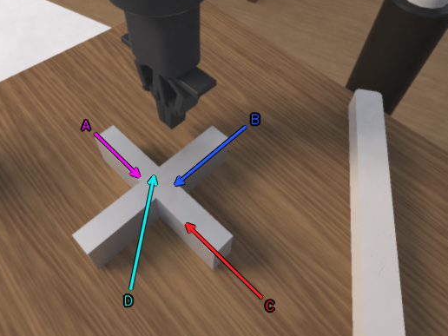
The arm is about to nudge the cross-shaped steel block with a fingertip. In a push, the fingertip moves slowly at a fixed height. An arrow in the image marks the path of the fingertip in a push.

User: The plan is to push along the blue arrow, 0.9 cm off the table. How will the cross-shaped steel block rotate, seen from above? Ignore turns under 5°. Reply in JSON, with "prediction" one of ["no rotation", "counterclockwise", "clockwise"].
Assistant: {"prediction": "no rotation"}
